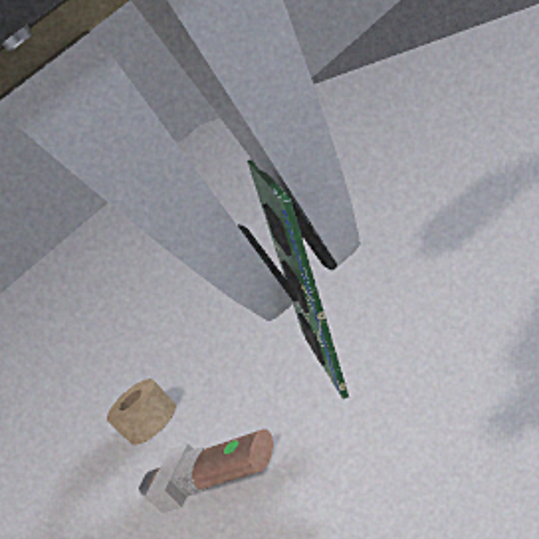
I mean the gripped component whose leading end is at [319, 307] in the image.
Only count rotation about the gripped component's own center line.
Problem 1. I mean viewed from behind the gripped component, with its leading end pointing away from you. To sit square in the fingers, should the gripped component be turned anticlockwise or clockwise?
Clockwise
